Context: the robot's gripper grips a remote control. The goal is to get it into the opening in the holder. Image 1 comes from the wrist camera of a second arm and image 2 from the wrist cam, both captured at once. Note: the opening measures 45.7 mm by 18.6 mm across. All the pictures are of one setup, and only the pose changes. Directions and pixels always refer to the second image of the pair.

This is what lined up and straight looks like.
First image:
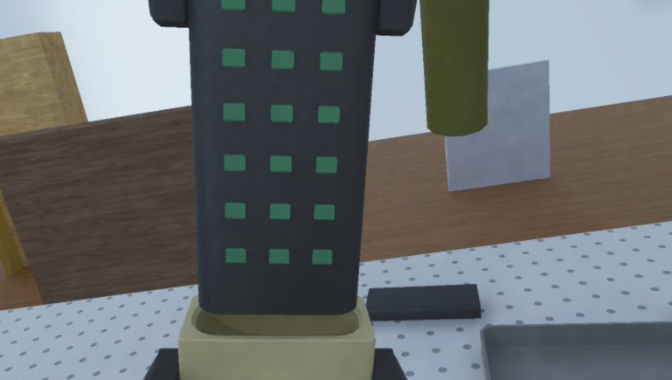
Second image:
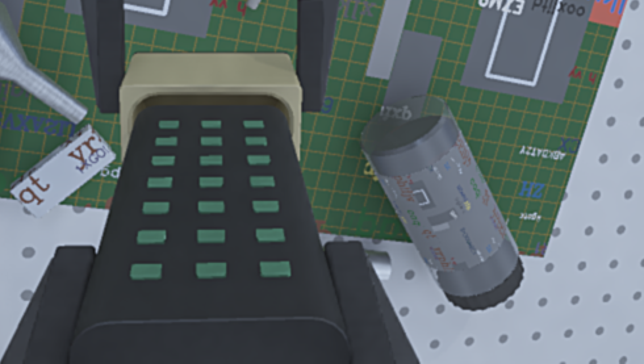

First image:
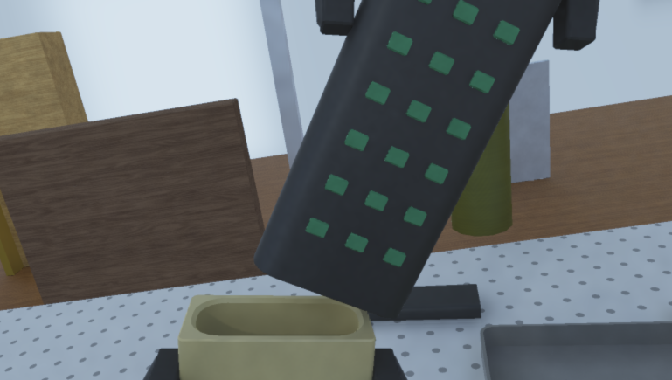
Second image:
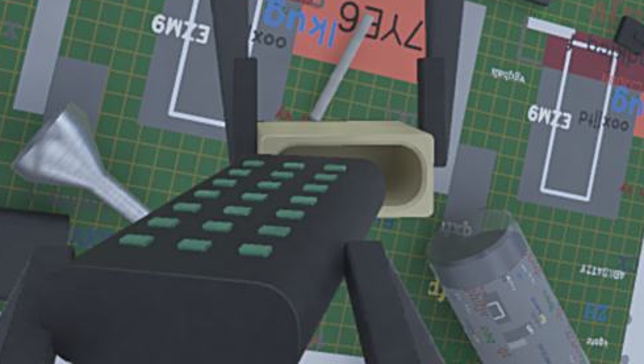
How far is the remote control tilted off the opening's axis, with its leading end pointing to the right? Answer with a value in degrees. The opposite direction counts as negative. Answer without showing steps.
21
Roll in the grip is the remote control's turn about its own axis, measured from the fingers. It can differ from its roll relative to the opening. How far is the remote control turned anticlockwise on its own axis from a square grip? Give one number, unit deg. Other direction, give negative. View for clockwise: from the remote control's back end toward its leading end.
0
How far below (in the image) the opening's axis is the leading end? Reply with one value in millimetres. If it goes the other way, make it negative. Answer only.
0.3
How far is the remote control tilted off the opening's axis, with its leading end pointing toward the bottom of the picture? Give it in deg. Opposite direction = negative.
-2
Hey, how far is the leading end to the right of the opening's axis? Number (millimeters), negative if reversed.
-13.4
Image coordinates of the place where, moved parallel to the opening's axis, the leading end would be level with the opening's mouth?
(303, 178)

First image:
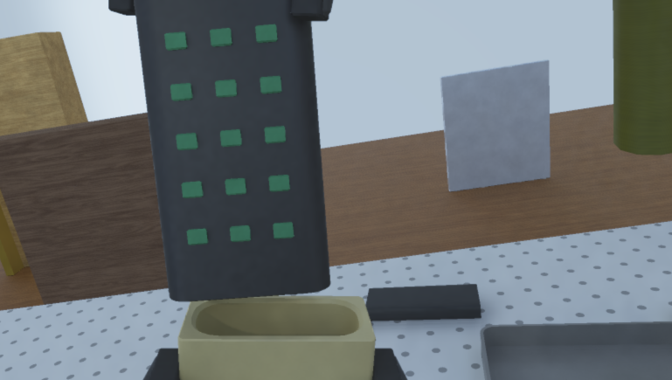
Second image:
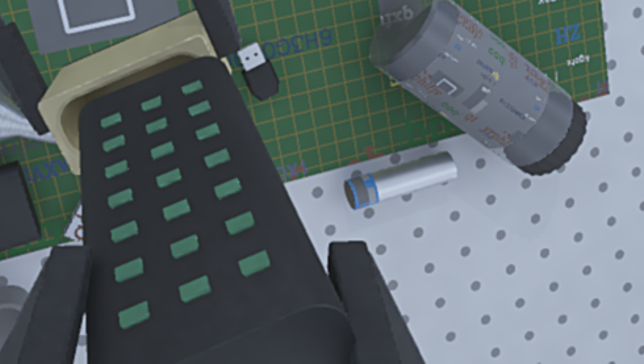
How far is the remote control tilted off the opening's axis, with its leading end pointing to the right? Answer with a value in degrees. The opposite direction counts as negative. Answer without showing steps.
-11
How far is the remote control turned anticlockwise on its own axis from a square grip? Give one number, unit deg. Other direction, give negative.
20
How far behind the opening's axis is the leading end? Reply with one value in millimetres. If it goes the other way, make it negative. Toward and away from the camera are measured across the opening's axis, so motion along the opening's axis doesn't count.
-5.6
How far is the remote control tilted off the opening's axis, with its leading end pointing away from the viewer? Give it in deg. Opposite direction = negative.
-5
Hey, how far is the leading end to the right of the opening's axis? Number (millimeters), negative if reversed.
5.2
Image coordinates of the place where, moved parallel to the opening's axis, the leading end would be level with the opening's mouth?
(158, 92)

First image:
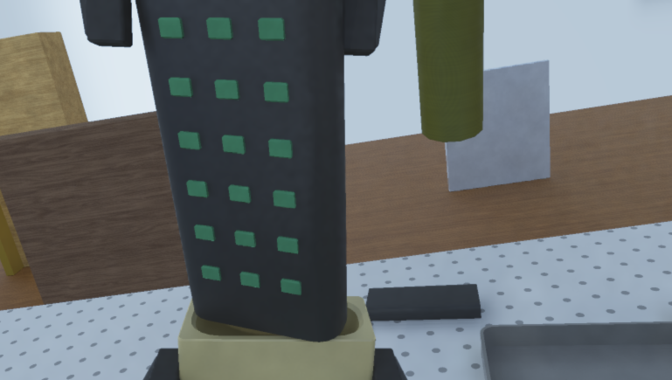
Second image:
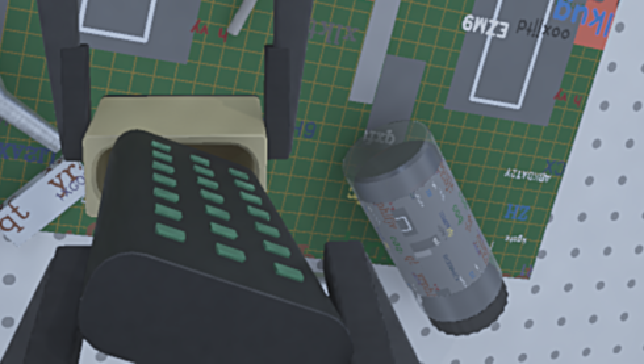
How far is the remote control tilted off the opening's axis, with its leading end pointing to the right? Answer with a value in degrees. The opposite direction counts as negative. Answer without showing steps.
-4
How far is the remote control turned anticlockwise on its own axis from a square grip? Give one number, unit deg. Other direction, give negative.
-21
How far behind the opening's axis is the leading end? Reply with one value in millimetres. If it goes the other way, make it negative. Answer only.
-1.5
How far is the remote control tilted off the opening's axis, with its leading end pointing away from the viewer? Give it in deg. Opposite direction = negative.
10
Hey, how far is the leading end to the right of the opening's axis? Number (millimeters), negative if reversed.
2.4
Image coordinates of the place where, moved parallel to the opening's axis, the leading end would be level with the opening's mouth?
(184, 172)

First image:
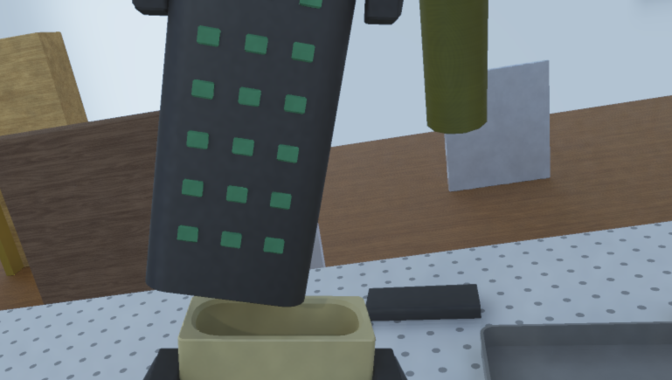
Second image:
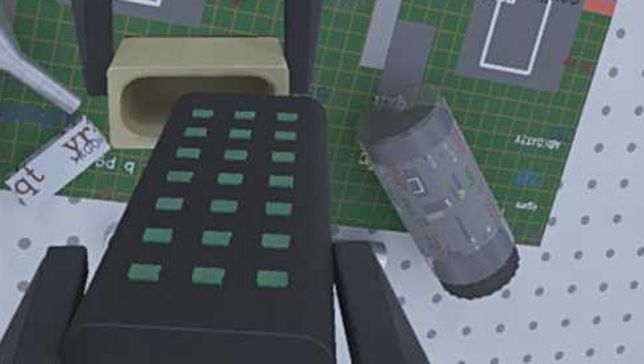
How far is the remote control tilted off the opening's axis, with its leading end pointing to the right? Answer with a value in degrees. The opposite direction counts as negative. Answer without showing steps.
7
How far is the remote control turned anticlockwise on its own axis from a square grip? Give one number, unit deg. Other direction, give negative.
0
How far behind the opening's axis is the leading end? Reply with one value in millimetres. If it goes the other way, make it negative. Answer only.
1.9
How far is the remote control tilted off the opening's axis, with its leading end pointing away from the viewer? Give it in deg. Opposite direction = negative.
-3
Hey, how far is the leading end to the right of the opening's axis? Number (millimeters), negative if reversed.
14.3
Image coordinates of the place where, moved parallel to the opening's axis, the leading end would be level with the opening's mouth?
(248, 111)
